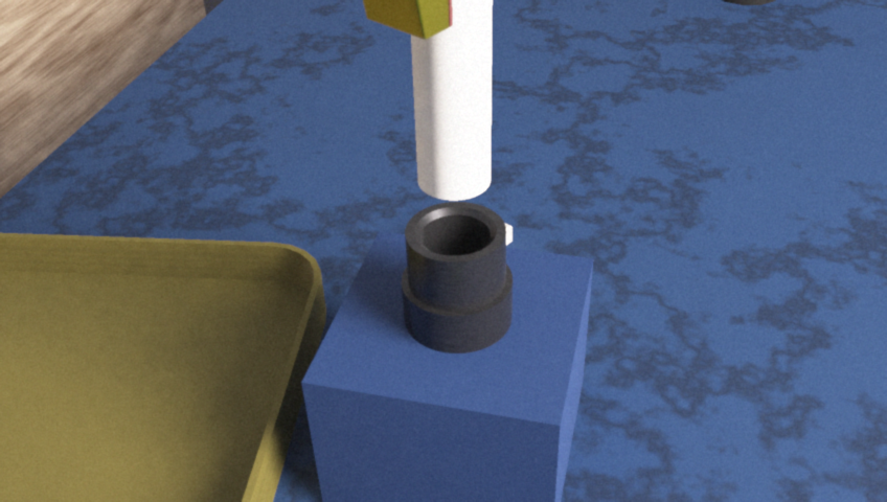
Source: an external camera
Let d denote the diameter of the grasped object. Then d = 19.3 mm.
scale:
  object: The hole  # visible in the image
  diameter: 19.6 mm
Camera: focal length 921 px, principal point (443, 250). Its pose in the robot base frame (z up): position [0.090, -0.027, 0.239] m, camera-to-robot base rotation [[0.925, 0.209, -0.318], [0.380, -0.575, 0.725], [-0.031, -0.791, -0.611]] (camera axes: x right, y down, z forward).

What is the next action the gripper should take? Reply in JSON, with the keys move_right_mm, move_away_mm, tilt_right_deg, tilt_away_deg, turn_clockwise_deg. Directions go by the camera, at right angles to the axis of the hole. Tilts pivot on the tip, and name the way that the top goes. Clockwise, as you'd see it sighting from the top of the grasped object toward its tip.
{"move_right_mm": 0.0, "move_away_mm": 0.0, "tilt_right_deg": 0, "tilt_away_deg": 0, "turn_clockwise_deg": 0}
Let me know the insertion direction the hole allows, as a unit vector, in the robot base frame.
[0.00, 0.00, -1.00]
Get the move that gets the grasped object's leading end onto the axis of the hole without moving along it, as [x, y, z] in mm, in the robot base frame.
[0.0, 0.0, 0.0]
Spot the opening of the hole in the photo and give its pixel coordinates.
(455, 230)
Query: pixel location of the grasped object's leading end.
(454, 179)
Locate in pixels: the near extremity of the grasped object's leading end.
(454, 200)
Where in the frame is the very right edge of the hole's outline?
(490, 229)
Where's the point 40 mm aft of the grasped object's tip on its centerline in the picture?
(451, 39)
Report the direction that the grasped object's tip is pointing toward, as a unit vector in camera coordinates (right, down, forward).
[0.02, 0.79, 0.61]
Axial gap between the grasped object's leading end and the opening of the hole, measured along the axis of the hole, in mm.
17 mm
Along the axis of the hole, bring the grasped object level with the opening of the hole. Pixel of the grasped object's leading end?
(455, 230)
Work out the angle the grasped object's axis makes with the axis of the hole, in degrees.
0°
